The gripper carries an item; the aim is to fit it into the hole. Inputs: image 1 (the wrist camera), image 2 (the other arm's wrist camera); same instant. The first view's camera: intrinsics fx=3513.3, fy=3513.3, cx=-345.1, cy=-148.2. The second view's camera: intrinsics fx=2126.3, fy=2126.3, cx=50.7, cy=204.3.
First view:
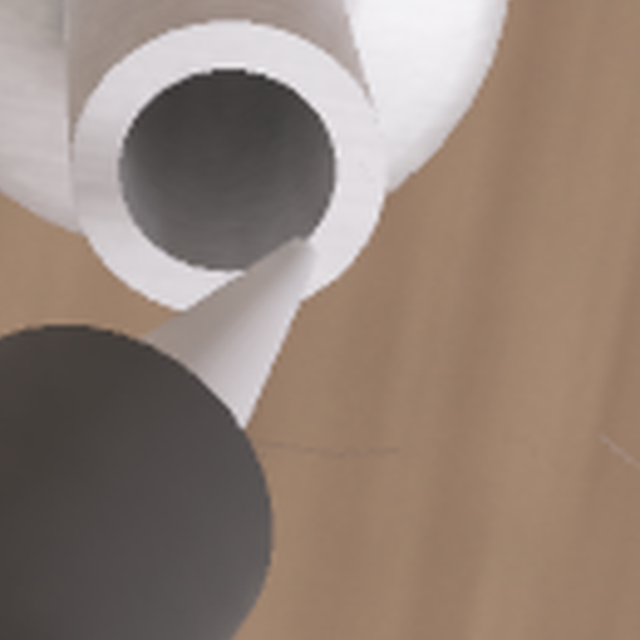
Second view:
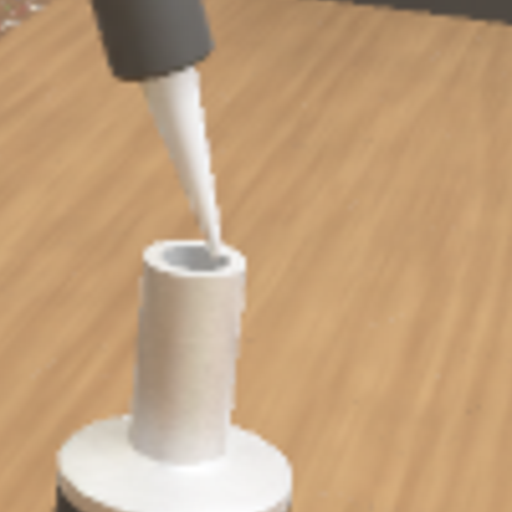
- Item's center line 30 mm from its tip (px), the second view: (162, 59)

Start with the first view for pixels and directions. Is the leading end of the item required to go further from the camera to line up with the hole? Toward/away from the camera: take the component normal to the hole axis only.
No

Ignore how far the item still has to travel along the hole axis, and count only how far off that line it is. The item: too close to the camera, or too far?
Too far
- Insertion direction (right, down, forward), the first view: [0.10, -0.26, 0.96]
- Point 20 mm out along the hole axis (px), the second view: (207, 128)
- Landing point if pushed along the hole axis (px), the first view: (296, 239)
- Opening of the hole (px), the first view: (227, 171)
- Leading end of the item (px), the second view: (217, 255)
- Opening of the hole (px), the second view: (195, 258)

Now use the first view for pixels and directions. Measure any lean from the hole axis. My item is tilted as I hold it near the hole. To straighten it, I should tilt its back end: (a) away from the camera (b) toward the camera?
a

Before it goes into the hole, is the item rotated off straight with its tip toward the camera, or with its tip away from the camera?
It's rotated with its tip away from the camera.
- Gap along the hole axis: 2.2 mm
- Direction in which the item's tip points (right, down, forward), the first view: [0.44, -0.23, 0.87]
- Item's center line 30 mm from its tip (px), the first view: (90, 502)

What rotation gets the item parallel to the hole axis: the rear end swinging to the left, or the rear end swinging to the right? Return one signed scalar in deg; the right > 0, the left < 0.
20

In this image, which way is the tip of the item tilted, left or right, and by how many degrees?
Right, 20 degrees
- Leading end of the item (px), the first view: (300, 256)
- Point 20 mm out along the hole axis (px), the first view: (252, 334)
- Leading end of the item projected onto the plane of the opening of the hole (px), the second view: (216, 269)
